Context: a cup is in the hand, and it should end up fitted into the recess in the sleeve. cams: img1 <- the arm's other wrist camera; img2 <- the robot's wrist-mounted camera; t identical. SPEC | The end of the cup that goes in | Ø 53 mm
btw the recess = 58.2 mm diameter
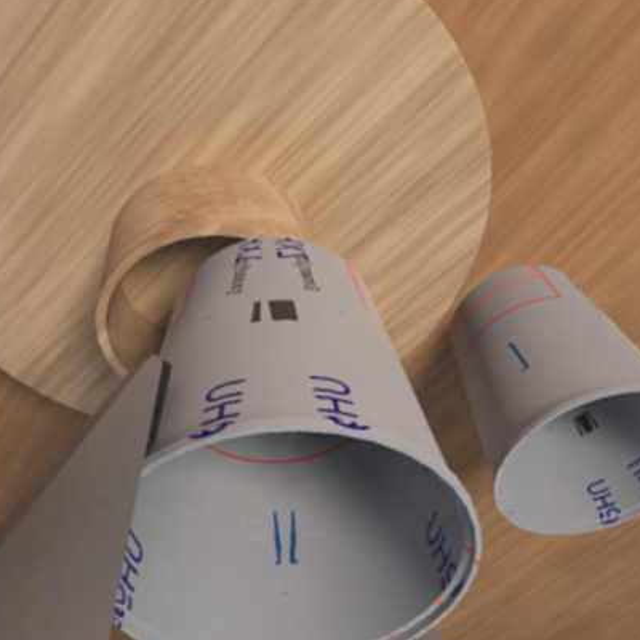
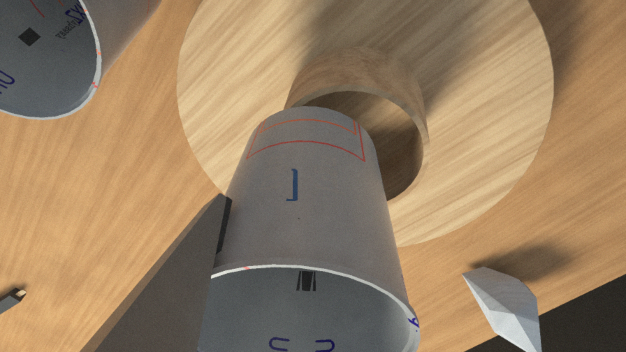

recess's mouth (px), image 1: (216, 328)
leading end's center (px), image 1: (275, 325)
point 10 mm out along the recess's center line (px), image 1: (217, 351)
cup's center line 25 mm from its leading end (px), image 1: (277, 384)
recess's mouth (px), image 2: (350, 155)
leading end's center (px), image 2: (310, 161)
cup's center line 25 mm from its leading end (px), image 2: (306, 205)
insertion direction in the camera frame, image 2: [0.12, -0.62, 0.78]
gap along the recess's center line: 3.2 mm
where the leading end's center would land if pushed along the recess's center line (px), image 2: (311, 156)
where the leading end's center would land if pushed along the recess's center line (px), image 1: (274, 318)
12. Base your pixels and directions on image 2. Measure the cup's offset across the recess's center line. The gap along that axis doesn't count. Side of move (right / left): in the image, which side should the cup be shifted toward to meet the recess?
Right
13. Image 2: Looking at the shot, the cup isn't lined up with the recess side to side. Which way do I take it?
Right
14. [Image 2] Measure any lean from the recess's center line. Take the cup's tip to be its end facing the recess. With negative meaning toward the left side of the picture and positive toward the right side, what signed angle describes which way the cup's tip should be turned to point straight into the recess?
+4°
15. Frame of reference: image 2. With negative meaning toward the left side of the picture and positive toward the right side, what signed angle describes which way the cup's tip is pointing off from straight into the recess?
-4°
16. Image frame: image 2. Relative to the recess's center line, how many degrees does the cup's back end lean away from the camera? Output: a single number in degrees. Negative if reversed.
3
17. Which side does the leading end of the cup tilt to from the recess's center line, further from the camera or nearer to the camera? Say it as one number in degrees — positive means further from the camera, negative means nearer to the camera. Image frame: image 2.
-3
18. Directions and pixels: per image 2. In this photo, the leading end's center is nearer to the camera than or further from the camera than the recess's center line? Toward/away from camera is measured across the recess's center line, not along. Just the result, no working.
further
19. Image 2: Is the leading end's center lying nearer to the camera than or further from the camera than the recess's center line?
further
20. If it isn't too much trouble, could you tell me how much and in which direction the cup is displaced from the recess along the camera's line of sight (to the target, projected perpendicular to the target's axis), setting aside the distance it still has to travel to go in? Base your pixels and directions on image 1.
1.6 mm toward the camera
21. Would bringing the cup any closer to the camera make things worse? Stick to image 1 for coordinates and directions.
Yes
